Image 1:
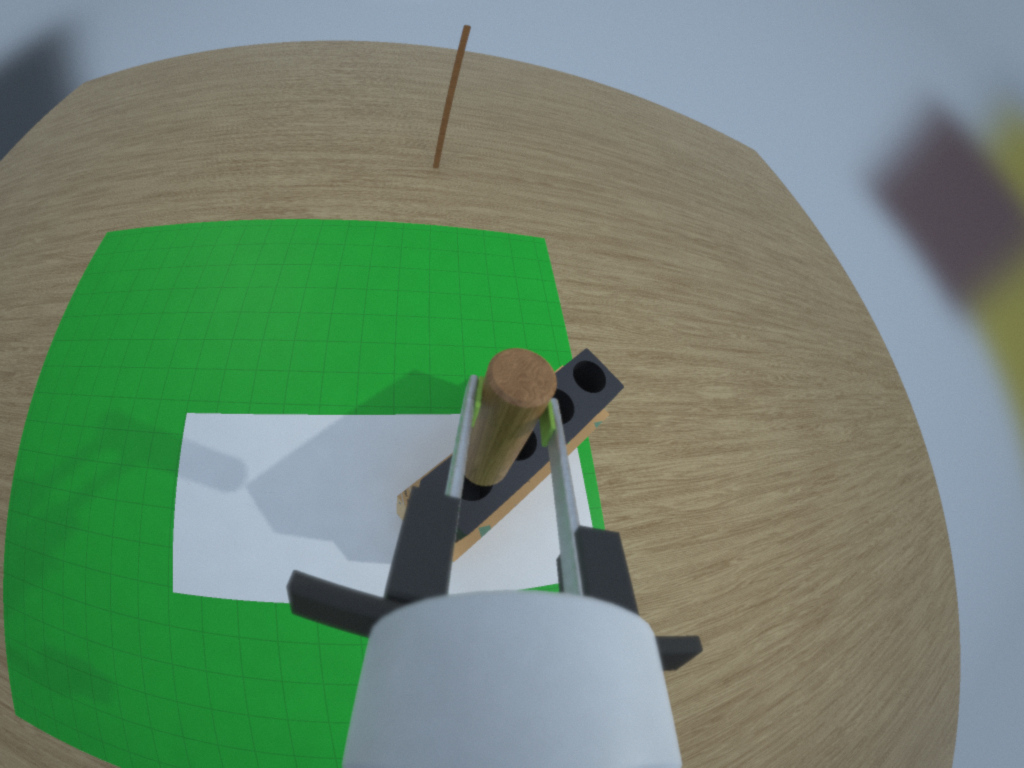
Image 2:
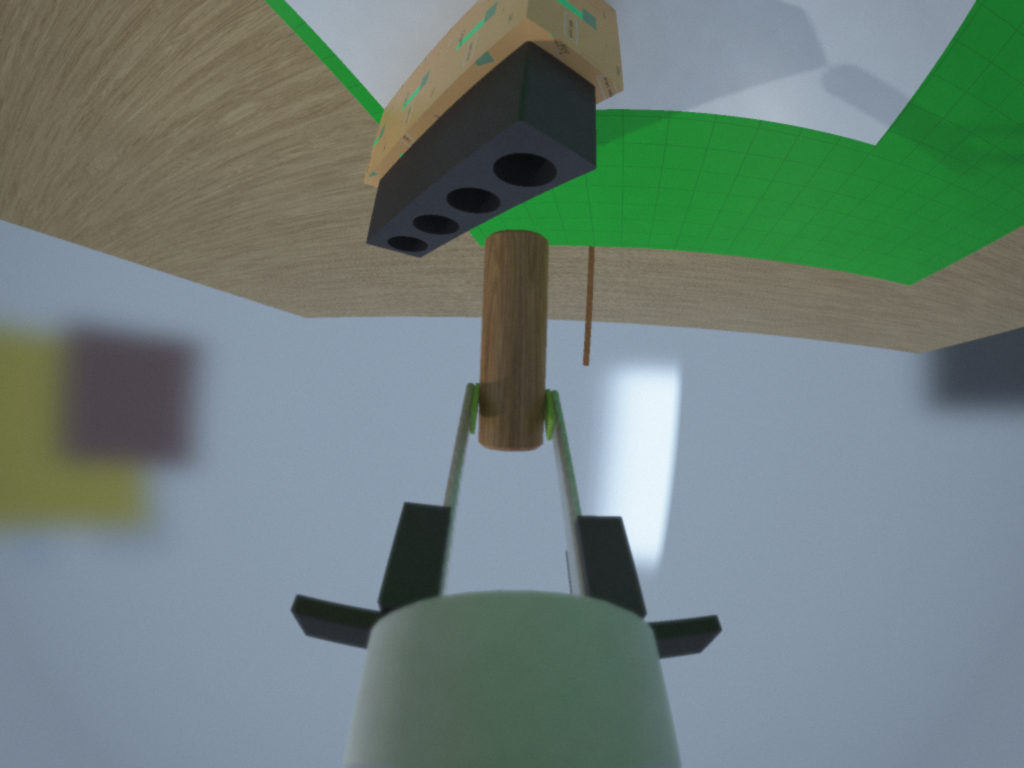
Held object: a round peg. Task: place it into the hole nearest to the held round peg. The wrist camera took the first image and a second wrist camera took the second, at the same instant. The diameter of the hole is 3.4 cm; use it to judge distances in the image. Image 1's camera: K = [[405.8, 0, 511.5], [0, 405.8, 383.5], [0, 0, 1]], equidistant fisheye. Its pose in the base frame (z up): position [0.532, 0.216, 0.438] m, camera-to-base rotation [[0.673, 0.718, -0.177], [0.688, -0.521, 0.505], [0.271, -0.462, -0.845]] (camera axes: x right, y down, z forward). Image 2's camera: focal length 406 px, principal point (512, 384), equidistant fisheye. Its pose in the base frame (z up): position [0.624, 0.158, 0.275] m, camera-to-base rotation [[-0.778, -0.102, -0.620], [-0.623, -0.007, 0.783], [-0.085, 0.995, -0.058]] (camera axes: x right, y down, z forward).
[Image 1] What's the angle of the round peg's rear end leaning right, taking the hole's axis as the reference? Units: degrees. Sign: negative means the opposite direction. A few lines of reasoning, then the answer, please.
Tip at (483, 463)
50 mm back along its center line: (499, 428)
If it were straight, that would be at (503, 437)
The difference has a component of 3.8 px left
At about 1.82 px/mm, that's 3.8 / 1.82 = 2.1 mm
Its rear end leans asin(2.1 / 50) = 2° that way, so its tip points right
So: -2

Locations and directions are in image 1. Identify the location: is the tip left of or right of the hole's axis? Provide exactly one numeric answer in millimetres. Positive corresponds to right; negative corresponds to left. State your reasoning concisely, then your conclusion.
Tip at (483, 463), hole at (471, 478)
Gap along the axis ≈ 41.1 mm
Pushed straight in, it lands at (472, 479)
Its miss has a component of 0.9 px right
Scale that way ≈ 1.34 px/mm
Offset = 0.9 / 1.34 = 0.7 mm
So: 0.7

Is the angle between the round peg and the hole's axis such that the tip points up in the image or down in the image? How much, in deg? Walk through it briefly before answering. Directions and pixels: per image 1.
Tip at (483, 463)
50 mm back along its center line: (499, 428)
If it were straight, that would be at (503, 437)
The difference has a component of 8.4 px up in the image
At about 1.73 px/mm, that's 8.4 / 1.73 = 4.9 mm
Its rear end leans asin(4.9 / 50) = 6° that way, so its tip points down in the image
So: down, 6 deg
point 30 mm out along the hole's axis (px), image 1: (479, 467)
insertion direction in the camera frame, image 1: [-0.27, 0.46, 0.84]
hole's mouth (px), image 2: (524, 171)
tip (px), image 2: (517, 238)
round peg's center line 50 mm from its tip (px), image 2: (513, 338)
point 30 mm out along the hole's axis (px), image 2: (520, 219)
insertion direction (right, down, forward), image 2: [0.08, -0.99, 0.06]
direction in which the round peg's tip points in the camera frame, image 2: [0.03, -1.00, -0.03]
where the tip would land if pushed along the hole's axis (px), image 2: (523, 170)
